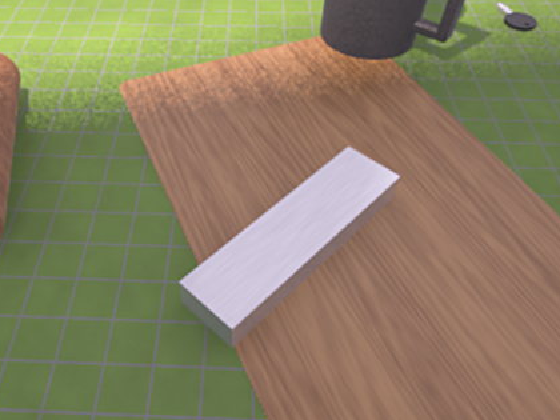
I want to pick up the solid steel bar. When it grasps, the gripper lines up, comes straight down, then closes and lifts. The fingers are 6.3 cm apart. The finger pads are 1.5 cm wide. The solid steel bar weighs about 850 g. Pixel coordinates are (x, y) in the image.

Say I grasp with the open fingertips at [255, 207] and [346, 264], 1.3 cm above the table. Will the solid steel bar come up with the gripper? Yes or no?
Yes
